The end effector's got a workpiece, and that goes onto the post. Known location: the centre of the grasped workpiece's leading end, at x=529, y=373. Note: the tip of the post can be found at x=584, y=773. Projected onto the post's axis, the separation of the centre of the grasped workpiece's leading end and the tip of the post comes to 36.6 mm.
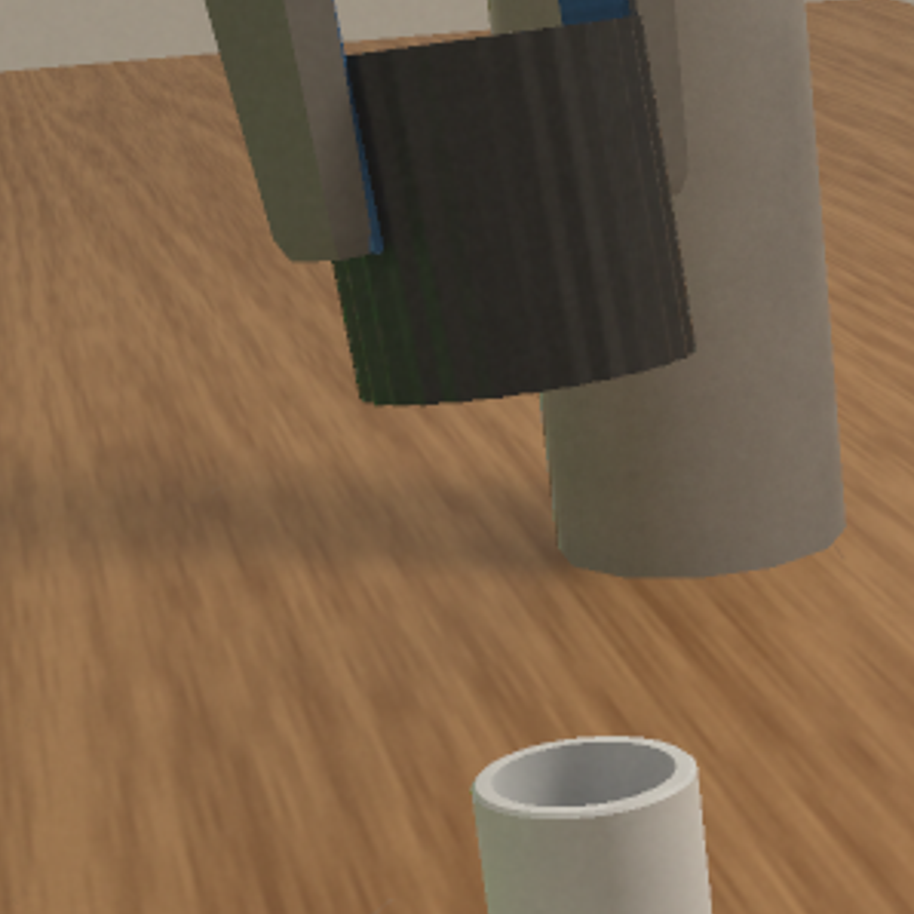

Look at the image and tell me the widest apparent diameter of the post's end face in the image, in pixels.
226 px
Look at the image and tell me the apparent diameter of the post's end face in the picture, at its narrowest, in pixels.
76 px
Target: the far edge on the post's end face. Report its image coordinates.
x=579, y=736
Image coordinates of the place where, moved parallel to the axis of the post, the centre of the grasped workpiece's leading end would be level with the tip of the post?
x=580, y=797
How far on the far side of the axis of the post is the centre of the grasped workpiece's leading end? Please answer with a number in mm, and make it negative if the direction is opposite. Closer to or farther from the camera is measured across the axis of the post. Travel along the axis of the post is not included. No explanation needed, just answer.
-5.9
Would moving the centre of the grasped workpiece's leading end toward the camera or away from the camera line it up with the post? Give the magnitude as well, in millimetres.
away, 5.9 mm
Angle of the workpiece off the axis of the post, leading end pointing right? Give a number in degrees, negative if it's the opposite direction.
4
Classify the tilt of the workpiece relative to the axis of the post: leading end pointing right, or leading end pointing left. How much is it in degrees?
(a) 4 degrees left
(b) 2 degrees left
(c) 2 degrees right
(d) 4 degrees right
d
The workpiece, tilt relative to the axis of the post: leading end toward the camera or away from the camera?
toward
